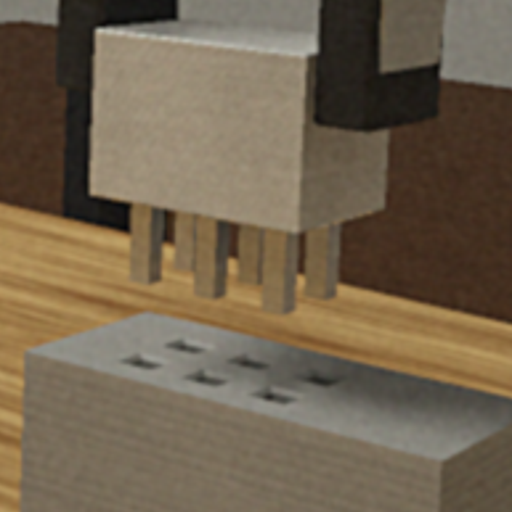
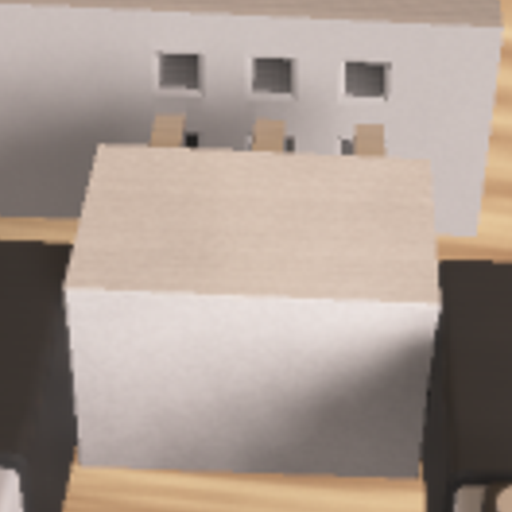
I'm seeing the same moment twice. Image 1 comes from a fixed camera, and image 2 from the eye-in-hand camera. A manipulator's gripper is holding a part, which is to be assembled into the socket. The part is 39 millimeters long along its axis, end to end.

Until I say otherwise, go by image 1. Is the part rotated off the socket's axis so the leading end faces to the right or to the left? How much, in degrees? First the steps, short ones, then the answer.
Leading end at x=231, y=288
30 mm back along its center line: x=240, y=96
If it were straight, that would be at x=240, y=96
The difference has a component of 0.7 px to the right
At about 6.65 px/mm, that's 0.7 / 6.65 = 0.1 mm
Its back end leans asin(0.1 / 30) = 0° that way
Final answer: 0°
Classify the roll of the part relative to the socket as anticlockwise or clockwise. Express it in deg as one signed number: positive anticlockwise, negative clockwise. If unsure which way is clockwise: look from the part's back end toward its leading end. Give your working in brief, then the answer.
Across its leading end, its midline runs from x=158, y=272 to x=310, y=306
Matched to the socket, that would run from x=158, y=272 to x=310, y=306
So it's rolled about 0°
Final answer: 0
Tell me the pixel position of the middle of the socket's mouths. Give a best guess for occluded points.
x=231, y=369
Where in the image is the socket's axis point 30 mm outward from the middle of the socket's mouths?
x=239, y=178
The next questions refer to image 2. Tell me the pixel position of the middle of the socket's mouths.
x=270, y=117
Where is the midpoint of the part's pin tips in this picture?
x=269, y=172
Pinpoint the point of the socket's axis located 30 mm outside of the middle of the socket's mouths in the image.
x=258, y=259
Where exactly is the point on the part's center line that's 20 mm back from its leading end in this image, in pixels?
x=260, y=273
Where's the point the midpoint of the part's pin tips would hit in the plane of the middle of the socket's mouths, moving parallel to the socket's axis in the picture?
x=273, y=116
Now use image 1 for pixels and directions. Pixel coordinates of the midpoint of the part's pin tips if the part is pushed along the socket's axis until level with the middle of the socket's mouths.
x=228, y=369
